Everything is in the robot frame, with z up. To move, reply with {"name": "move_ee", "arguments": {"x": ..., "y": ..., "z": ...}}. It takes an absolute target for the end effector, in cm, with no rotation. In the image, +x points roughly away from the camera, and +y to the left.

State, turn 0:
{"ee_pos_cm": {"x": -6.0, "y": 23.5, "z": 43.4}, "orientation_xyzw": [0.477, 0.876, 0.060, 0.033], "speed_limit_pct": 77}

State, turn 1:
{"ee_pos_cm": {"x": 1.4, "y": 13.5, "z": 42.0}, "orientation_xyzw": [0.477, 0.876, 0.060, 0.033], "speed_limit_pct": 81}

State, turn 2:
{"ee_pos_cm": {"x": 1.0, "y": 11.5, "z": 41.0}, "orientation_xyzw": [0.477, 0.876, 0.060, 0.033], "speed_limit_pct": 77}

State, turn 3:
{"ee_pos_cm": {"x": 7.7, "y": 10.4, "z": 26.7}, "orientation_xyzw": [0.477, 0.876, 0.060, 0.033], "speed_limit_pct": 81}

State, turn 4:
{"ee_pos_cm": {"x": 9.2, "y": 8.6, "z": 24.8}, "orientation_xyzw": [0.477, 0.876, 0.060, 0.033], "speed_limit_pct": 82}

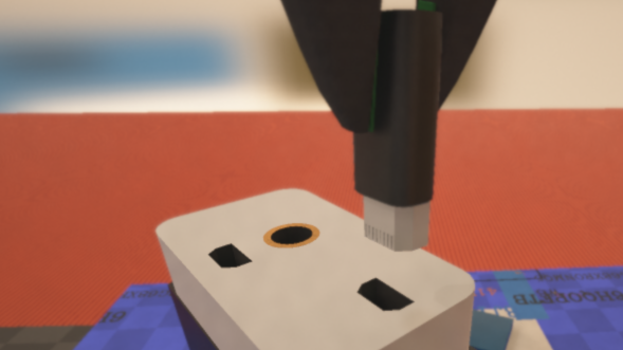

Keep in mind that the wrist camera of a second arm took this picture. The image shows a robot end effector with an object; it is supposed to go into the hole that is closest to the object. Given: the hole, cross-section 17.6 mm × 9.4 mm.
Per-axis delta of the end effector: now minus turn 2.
{"x": 8.2, "y": -2.9, "z": -16.2}

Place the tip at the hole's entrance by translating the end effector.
{"name": "move_ee", "arguments": {"x": 9.6, "y": 8.9, "z": 22.8}}

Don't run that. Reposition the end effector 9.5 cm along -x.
{"name": "move_ee", "arguments": {"x": -0.3, "y": 8.6, "z": 24.8}}
